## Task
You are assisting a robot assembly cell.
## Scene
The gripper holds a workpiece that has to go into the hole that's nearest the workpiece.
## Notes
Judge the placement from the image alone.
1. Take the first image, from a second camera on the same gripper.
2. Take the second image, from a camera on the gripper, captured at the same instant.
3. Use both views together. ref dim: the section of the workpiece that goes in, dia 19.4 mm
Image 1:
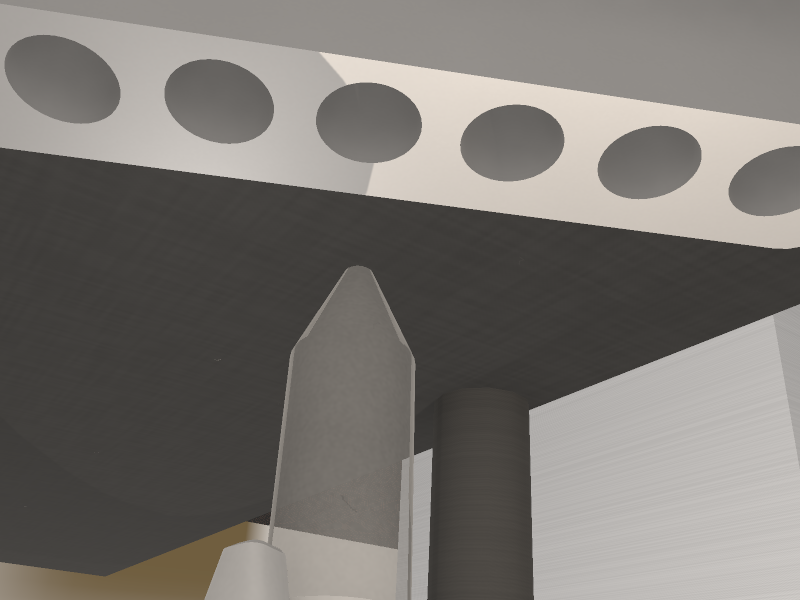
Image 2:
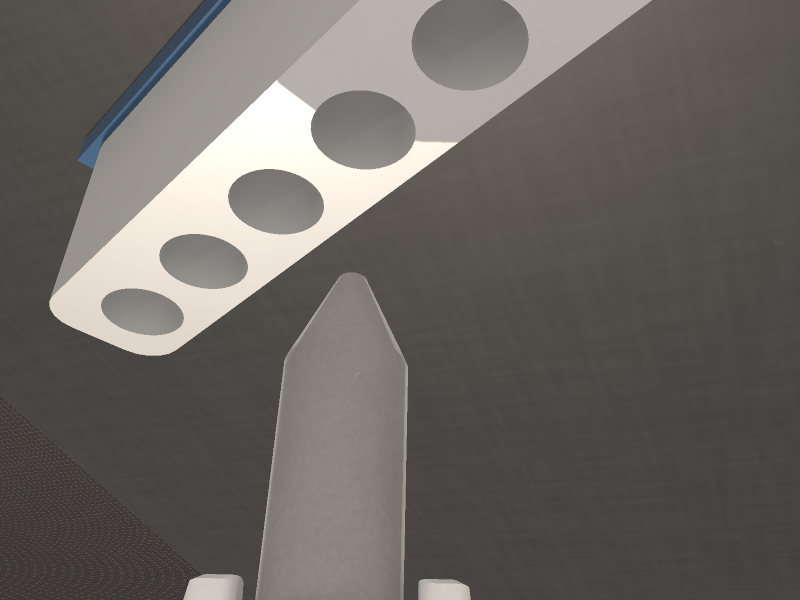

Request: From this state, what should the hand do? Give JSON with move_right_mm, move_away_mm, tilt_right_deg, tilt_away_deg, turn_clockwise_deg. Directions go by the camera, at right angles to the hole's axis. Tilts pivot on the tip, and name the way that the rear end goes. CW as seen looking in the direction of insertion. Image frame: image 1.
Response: {"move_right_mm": 0.0, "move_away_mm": 0.0, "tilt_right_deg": 0, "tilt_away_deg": 0, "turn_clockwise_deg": 0}
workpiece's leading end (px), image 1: (358, 274)
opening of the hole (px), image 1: (369, 124)
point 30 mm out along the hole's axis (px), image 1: (361, 243)
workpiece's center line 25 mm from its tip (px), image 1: (349, 405)
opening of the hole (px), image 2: (363, 131)
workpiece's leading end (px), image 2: (352, 281)
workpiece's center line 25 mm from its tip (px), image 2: (343, 411)
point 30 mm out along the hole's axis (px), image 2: (354, 250)
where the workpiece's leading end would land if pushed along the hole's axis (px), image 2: (363, 131)
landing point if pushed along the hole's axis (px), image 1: (368, 124)

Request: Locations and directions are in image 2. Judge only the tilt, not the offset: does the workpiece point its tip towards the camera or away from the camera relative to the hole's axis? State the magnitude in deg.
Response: 0 degrees
